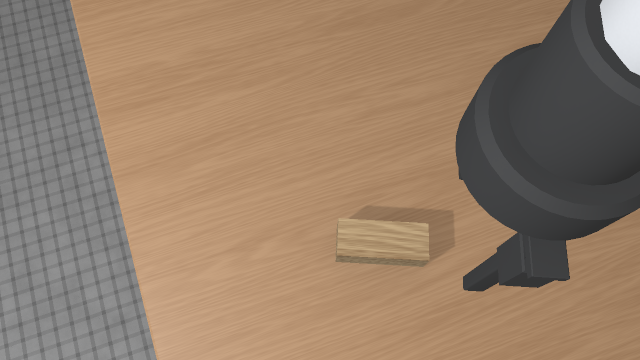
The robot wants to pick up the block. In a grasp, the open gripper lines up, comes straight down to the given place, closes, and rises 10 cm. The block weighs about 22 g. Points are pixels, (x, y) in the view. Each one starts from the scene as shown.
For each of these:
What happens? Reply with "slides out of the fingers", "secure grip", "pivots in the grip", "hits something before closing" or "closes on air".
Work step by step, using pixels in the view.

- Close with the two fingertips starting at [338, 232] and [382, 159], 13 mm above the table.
Way in: a finger hits the block at [339, 242].
Answer: hits something before closing

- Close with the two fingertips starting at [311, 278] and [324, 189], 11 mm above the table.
Way in: clear.
Between the pads: nothing. They close 6 mm to the side of it.
Answer: closes on air

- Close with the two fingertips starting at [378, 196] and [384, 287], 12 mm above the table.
Way in: clear.
The fingers overlap it by 8 mm from their tips.
Width at the pads: 28 mm
Once gripped, the pads press on it head-on.
Weight: about 22 g
Center of mass: [381, 242], 1 mm horizontally from the middle of where it's gripped
The pads can hold that.
Answer: secure grip

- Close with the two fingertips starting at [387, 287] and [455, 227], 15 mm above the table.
Way in: clear.
The fingers overlap it by 6 mm from their tips.
They meet a corner or a slope.
That's too steep for friction to hold.
Answer: slides out of the fingers

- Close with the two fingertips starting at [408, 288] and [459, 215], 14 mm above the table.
Way in: clear.
The fingers overlap it by 6 mm from their tips.
They meet a corner or a slope.
That's too steep for friction to hold.
Answer: slides out of the fingers

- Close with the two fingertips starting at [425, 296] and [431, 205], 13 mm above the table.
Way in: clear.
The fingers overlap it by 7 mm from their tips.
Width at the pads: 27 mm
Once gripped, the pads press on it head-on.
Weight: about 22 g
Center of mass: [381, 242], 31 mm horizontally from the middle of where it's gripped
The pads can hold that.
Answer: secure grip

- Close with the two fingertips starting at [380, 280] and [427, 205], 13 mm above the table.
Way in: clear.
The fingers overlap it by 8 mm from their tips.
Width at the pads: 38 mm
Once gripped, the pads press on it about 10° from head-on.
Weight: about 22 g
Center of mass: [381, 242], 16 mm horizontally from the middle of where it's gripped
The pads can hold that.
Answer: secure grip

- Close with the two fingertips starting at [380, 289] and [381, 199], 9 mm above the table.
Way in: clear.
The fingers overlap it by 11 mm from their tips.
Width at the pads: 27 mm
Once gripped, the pads press on it head-on.
Weight: about 22 g
Center of mass: [381, 242], 0 mm horizontally from the middle of where it's gripped
The pads can hold that.
Answer: secure grip
